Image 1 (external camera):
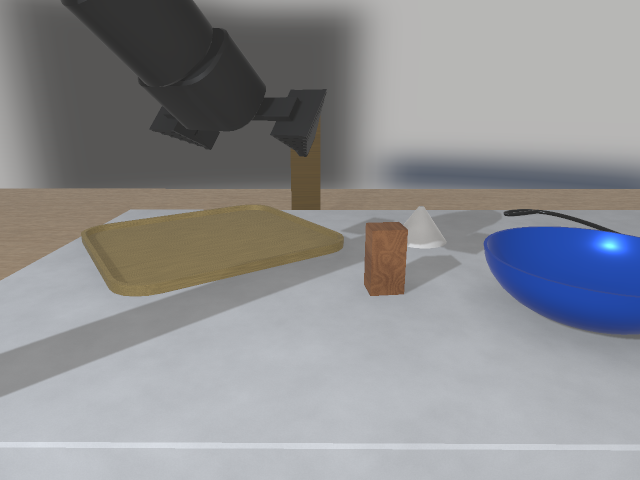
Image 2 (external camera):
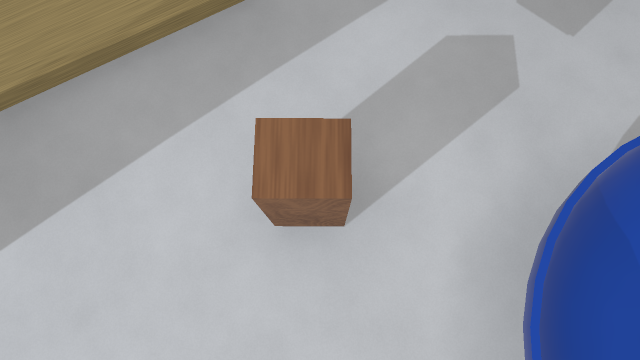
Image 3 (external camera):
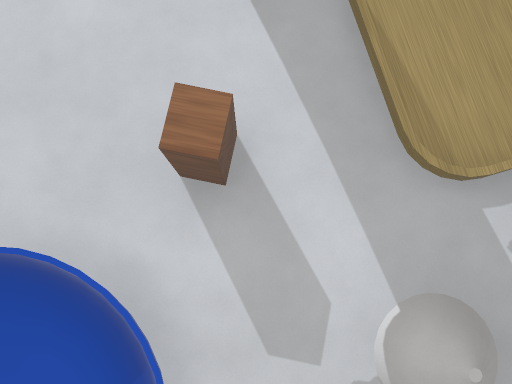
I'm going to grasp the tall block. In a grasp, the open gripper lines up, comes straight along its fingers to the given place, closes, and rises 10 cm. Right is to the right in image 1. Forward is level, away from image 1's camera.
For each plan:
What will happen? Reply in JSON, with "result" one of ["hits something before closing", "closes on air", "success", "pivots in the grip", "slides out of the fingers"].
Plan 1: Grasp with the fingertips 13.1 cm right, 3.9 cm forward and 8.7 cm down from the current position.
{"result": "success"}
